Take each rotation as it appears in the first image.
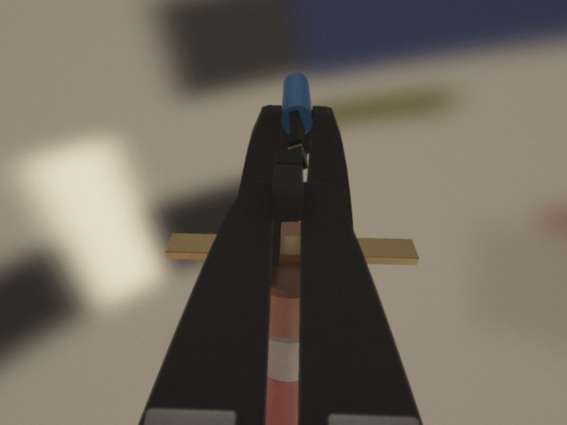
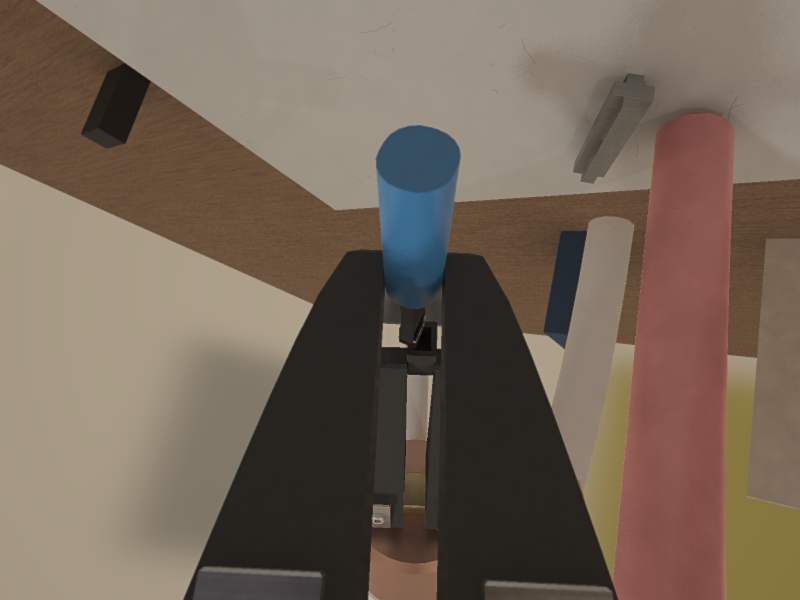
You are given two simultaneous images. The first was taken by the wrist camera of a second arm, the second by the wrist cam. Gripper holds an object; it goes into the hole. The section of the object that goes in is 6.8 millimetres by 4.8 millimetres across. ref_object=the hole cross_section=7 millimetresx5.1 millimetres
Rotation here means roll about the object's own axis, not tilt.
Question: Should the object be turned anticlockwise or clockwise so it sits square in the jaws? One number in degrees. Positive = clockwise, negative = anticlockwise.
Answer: 21
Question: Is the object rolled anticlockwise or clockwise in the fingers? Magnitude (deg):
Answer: 21 deg anticlockwise
